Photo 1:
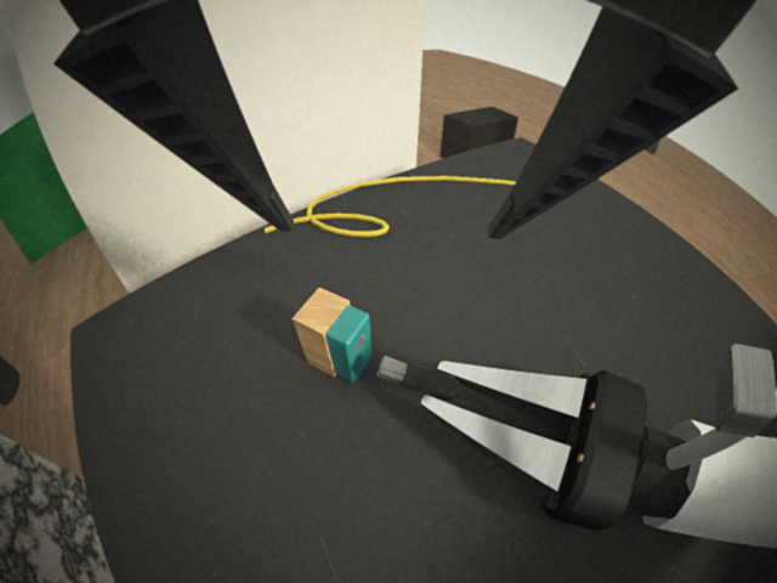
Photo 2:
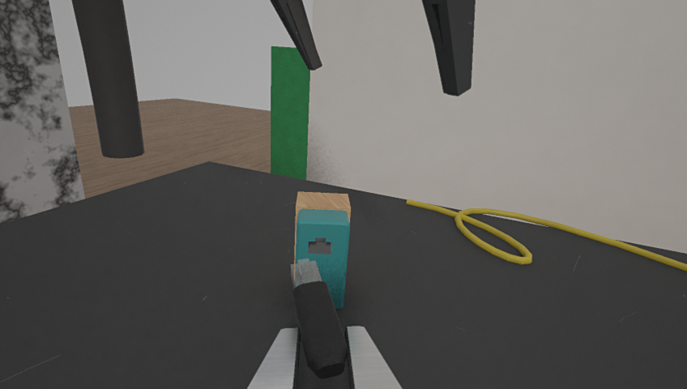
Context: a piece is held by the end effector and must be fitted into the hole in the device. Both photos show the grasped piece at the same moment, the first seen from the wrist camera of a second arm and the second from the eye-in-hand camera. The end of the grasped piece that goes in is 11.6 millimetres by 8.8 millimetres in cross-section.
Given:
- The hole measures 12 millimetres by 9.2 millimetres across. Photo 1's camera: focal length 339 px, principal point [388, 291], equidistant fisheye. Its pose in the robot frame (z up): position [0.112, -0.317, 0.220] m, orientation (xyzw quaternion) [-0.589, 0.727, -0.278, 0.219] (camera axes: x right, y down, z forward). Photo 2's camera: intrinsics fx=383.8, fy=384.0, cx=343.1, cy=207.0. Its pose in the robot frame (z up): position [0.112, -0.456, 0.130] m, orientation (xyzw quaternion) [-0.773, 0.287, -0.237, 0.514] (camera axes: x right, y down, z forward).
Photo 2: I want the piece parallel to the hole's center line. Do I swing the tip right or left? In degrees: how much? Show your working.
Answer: Tip at [303, 267]
50 mm back along its center line: [330, 366]
If it were straight, that would be at [297, 341]
The difference has a component of 33.5 px right
At about 2.84 px/mm, that's 33.5 / 2.84 = 11.8 mm
Its back end leans asin(11.8 / 50) = 14° that way, so its tip points left
=> right, 14°
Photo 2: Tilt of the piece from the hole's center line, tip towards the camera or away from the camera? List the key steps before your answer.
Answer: Tip at [303, 267]
50 mm back along its center line: [330, 366]
If it were straight, that would be at [297, 341]
The difference has a component of 31.5 px away from the camera
At about 2.25 px/mm, that's 31.5 / 2.25 = 14.0 mm
Its back end leans asin(14.0 / 50) = 16° that way, so its tip points towards the camera
=> towards
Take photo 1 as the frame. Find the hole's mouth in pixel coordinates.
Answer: [359, 343]
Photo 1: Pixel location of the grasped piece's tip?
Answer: [380, 365]
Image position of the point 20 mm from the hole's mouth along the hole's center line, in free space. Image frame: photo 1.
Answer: [387, 356]
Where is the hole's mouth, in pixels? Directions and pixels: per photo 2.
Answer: [320, 247]
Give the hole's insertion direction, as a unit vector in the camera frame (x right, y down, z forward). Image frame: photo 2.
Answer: [-0.06, -0.36, 0.93]
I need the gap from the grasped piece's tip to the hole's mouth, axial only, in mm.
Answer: 19.4 mm
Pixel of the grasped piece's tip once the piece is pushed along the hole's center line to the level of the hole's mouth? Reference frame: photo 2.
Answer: [304, 247]
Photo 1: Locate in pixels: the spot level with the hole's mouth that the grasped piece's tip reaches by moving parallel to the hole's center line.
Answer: [353, 352]
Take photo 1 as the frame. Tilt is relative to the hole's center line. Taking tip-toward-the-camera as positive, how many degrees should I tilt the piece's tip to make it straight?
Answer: -21 degrees
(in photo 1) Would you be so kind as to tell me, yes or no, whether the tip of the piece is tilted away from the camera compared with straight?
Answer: No
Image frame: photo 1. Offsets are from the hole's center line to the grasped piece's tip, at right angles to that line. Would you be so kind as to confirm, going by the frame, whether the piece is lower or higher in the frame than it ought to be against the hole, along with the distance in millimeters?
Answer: Lower, 7.2 mm
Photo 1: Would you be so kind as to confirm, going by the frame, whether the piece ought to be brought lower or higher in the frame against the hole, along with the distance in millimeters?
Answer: Higher, 7.2 mm
